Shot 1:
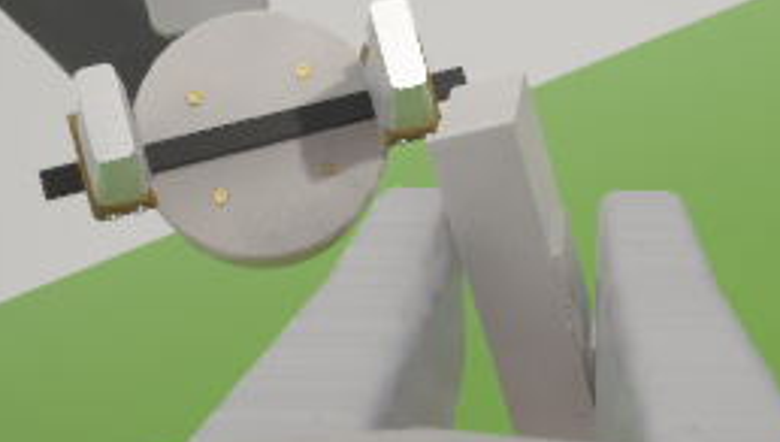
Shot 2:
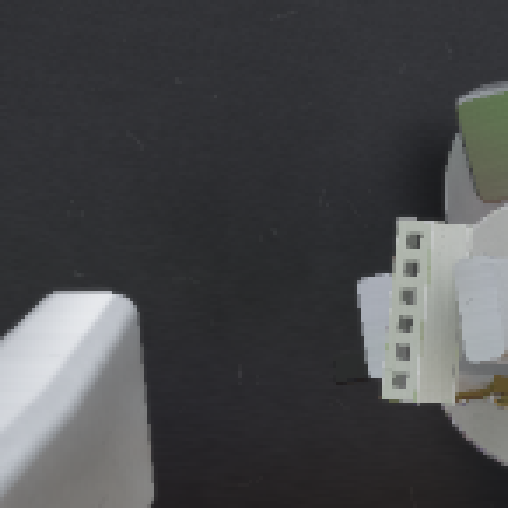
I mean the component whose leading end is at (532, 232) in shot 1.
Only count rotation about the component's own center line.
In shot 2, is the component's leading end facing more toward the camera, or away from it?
Toward

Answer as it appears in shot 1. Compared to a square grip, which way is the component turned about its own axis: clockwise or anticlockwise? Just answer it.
Anticlockwise

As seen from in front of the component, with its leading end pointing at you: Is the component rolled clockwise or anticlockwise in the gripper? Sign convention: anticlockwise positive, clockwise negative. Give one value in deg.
-15.0
